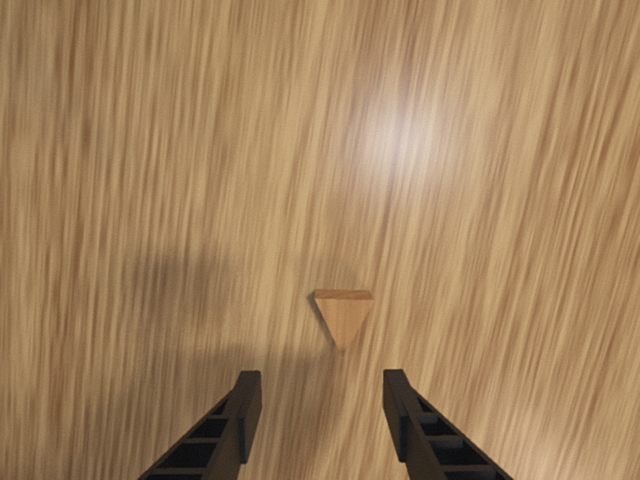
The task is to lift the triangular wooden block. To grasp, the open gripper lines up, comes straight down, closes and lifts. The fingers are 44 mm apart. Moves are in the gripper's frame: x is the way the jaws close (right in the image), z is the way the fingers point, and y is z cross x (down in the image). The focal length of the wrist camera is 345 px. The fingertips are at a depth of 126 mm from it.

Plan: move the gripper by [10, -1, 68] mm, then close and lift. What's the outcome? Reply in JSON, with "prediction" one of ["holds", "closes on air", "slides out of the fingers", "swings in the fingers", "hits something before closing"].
{"prediction": "holds"}

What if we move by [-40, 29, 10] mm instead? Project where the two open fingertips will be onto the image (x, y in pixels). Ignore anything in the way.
[168, 444] and [277, 443]

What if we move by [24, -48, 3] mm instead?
[327, 258] and [451, 257]
